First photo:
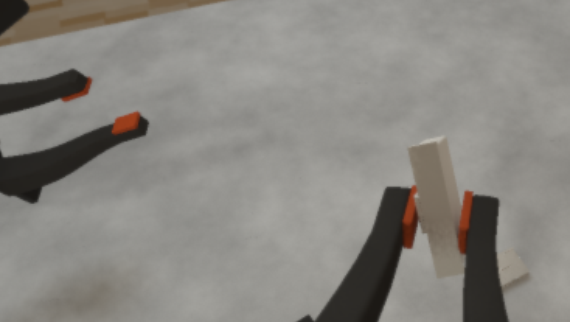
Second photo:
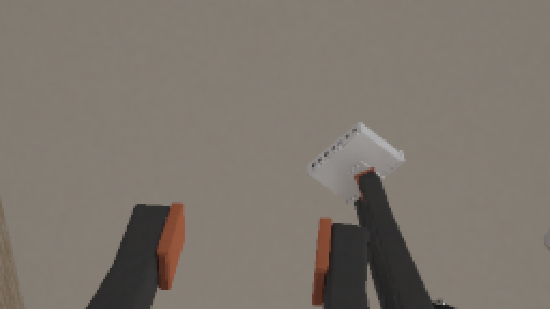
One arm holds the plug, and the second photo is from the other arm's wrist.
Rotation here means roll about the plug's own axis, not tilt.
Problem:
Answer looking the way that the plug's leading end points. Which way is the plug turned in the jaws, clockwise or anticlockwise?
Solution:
anticlockwise
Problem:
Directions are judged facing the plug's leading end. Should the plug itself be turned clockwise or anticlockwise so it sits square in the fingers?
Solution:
anticlockwise
